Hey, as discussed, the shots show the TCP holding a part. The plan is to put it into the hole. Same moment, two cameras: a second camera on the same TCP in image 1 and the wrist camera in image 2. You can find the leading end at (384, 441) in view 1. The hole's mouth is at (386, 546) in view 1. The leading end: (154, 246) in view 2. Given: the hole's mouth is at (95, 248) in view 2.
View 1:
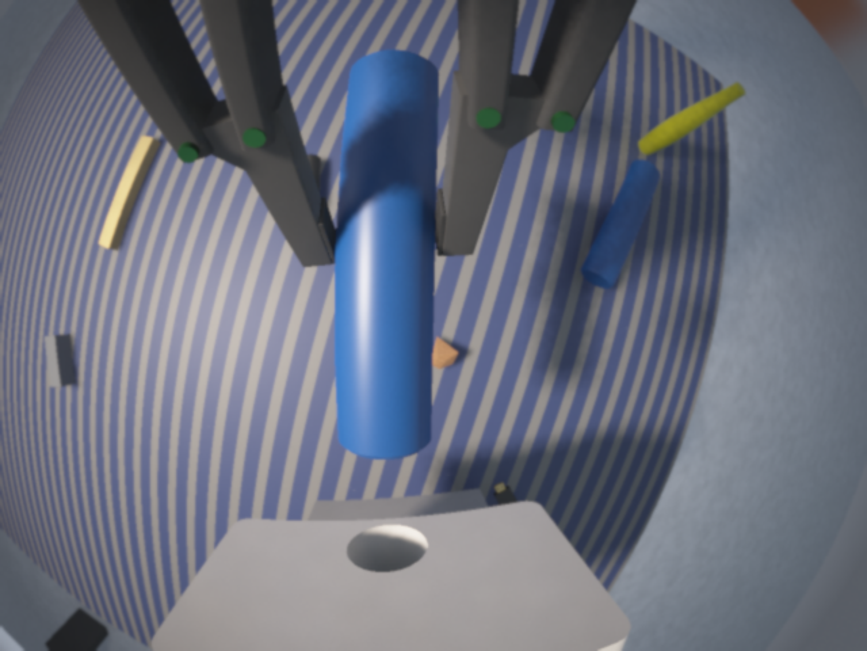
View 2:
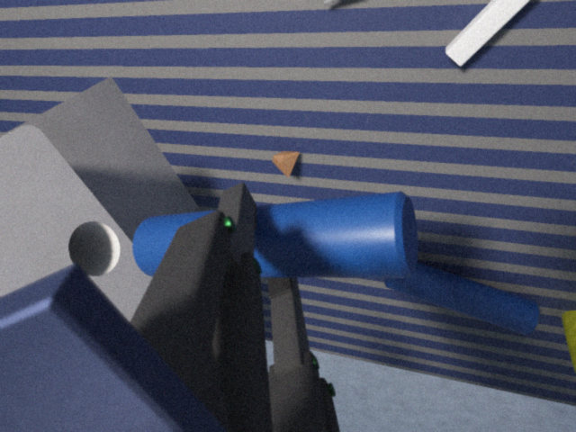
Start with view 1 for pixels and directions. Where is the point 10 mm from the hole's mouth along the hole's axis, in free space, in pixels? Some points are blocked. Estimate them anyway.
(383, 526)

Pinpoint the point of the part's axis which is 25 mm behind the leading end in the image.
(383, 367)

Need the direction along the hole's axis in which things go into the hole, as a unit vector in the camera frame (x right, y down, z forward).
[0.07, 1.00, 0.04]

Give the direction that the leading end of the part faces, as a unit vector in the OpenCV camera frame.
[-0.02, 1.00, 0.10]

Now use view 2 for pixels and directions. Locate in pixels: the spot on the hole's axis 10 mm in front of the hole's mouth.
(107, 245)

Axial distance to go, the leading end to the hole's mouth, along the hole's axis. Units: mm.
44.8 mm

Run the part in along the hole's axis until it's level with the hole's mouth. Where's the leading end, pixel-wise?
(97, 258)

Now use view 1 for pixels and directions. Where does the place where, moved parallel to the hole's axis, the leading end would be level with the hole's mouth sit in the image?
(399, 550)

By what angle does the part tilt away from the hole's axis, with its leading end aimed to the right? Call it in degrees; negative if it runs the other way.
-5

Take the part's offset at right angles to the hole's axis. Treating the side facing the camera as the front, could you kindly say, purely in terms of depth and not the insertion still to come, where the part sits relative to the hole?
In front of it

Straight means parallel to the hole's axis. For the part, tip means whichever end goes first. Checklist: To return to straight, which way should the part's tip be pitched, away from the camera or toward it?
The tip should be pitched 4° toward the camera.
